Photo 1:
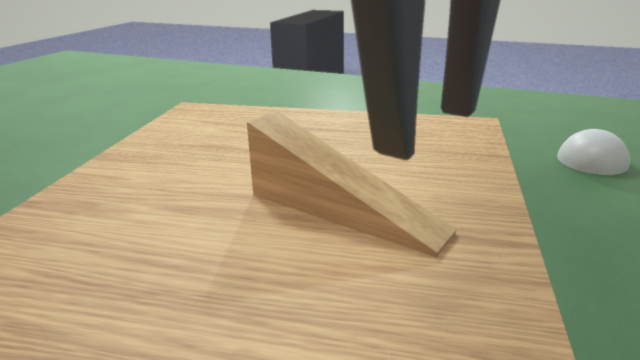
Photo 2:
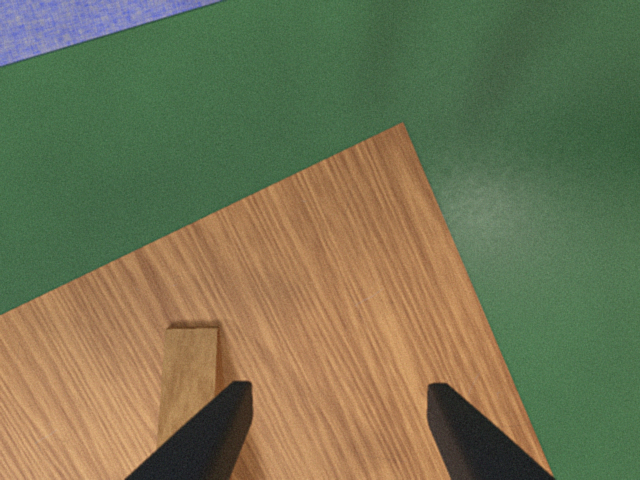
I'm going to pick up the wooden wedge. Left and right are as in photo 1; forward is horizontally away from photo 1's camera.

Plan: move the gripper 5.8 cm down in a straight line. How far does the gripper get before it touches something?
All the way
